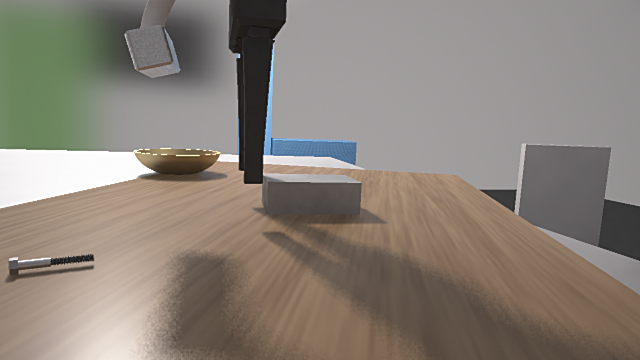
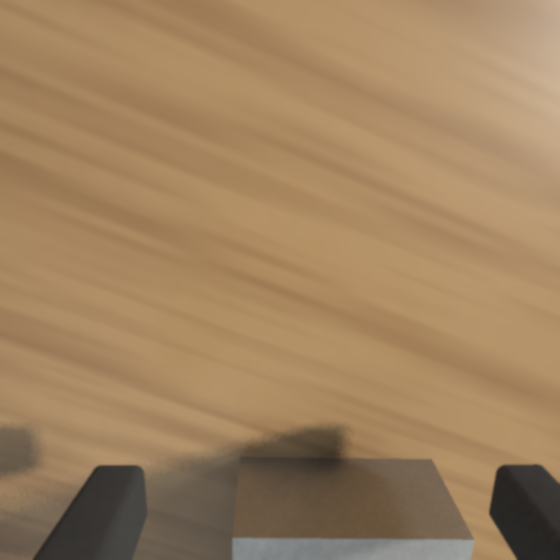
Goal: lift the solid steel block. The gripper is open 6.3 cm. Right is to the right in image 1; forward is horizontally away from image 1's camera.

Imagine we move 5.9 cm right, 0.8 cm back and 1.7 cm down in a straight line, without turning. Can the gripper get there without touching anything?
No
